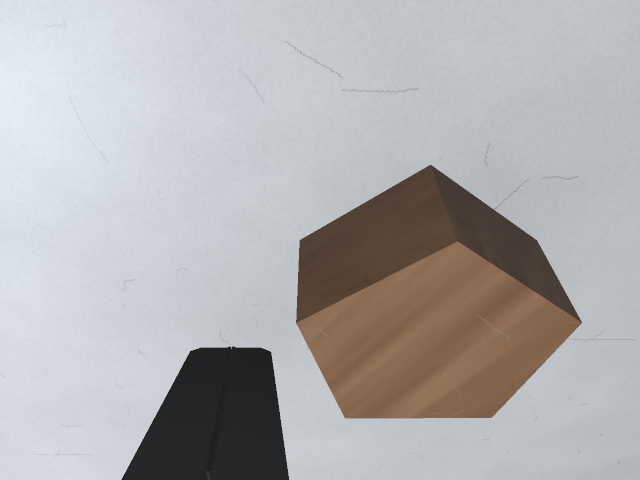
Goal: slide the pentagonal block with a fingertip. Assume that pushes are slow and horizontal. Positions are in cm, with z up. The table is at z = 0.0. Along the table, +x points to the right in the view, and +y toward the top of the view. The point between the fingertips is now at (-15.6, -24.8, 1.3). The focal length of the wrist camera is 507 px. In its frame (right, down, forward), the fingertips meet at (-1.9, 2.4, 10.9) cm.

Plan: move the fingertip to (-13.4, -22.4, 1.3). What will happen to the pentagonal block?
It slides, and turns clockwise by about 30° (seen from above).

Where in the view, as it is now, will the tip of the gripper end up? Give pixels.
(338, 271)

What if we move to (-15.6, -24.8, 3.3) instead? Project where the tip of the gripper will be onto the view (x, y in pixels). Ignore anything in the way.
(218, 438)

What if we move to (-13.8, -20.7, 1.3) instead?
(317, 194)

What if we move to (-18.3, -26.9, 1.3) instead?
(129, 409)

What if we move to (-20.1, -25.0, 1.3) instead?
(29, 360)
